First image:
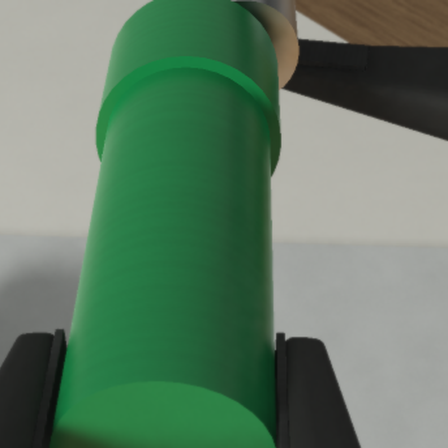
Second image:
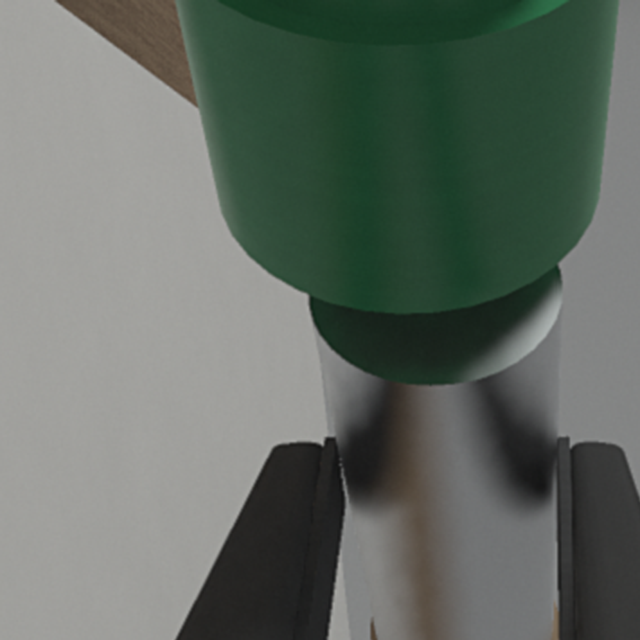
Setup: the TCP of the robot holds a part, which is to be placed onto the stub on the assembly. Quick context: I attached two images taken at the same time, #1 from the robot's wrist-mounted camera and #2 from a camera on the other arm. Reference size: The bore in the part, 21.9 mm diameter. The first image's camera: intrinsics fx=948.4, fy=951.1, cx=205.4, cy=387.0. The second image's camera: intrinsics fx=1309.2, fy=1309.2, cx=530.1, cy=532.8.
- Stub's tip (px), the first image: [243, 53]
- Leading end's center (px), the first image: [193, 74]
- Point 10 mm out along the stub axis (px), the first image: [243, 82]
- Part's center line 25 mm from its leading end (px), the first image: [187, 148]
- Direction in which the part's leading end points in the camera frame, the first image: [0.03, -0.72, 0.69]
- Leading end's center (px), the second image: [410, 174]
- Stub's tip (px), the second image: [435, 287]
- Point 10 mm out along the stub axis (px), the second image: [427, 191]
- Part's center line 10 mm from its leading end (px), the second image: [404, 70]
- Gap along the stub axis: 3 mm
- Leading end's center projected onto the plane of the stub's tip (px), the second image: [413, 207]
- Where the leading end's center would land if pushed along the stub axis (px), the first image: [194, 64]
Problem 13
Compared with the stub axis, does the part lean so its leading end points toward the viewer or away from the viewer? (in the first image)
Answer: Away
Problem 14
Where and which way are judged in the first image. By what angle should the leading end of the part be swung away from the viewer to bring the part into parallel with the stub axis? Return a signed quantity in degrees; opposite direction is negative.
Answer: -2
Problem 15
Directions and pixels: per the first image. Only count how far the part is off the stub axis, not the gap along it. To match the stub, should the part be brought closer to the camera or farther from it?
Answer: Closer
